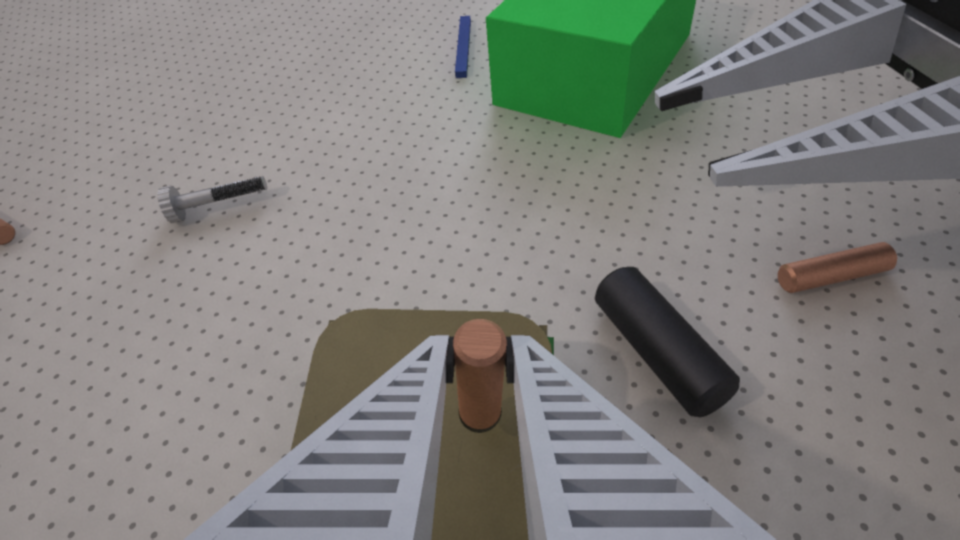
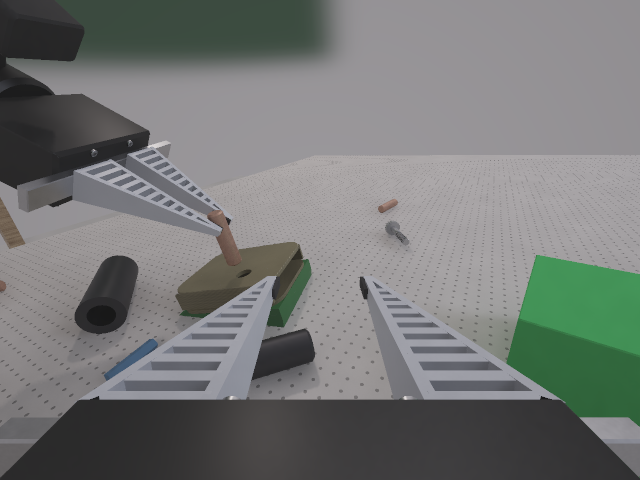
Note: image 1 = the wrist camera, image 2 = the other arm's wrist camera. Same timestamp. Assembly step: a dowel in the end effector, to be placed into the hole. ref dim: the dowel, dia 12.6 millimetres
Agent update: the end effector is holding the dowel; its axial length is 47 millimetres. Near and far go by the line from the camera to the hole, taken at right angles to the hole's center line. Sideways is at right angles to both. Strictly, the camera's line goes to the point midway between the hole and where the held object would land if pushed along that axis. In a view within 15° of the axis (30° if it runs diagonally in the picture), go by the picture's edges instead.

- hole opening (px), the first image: (480, 410)
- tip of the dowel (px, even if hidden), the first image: (480, 410)
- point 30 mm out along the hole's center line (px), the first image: (469, 379)
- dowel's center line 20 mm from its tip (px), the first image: (480, 384)
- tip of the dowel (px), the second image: (235, 262)
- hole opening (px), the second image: (243, 273)
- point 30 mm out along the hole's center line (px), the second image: (231, 242)
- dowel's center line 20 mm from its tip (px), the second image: (226, 242)
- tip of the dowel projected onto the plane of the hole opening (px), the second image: (239, 274)
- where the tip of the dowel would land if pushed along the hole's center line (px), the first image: (483, 420)
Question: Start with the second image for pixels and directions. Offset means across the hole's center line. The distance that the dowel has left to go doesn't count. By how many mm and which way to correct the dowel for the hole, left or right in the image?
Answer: 3.3 mm right
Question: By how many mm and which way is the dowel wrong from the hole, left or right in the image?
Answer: 3.3 mm left
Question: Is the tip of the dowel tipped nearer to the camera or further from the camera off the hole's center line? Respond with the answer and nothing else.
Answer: further
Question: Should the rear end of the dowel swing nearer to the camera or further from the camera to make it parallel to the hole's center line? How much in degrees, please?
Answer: 7° further
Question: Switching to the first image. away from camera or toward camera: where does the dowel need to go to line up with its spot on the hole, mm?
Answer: away from camera, 3.4 mm
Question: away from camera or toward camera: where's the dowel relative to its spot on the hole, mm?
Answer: toward camera, 3.4 mm
